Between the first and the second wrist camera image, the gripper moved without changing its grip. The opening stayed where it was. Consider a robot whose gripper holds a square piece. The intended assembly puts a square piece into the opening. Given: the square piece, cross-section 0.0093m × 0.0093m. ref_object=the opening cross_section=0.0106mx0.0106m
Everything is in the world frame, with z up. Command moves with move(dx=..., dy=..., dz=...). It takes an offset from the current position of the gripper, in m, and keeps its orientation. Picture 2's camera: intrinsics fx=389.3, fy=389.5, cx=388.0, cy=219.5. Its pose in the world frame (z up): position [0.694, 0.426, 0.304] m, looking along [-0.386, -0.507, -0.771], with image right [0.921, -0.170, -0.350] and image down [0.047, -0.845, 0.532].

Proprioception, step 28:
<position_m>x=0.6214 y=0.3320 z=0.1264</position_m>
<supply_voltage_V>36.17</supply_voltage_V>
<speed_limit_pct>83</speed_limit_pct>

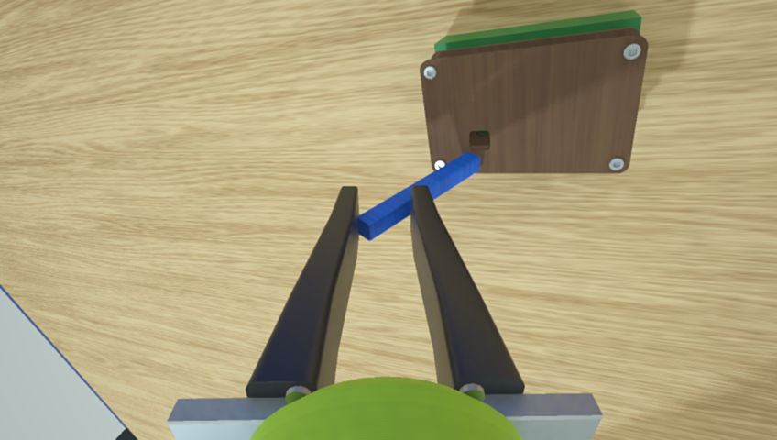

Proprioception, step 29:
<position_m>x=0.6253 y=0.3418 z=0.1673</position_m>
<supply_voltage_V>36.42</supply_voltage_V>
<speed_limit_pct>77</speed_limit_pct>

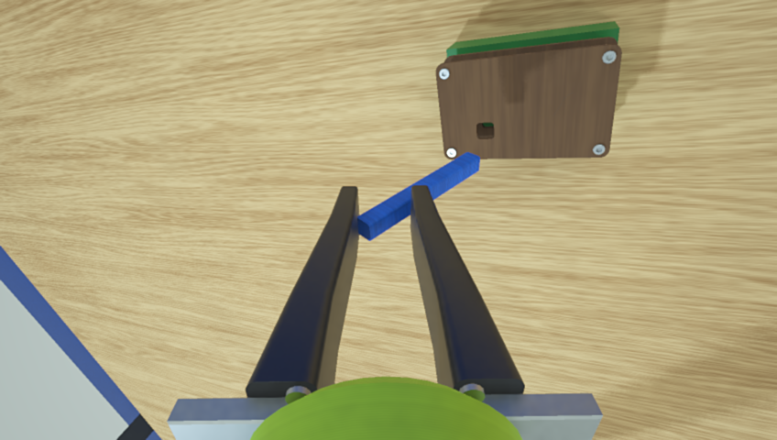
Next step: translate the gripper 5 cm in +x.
move(dx=0.0500, dy=0.0000, dz=0.0000)
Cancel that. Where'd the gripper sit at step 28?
x=0.6214 y=0.3320 z=0.1264
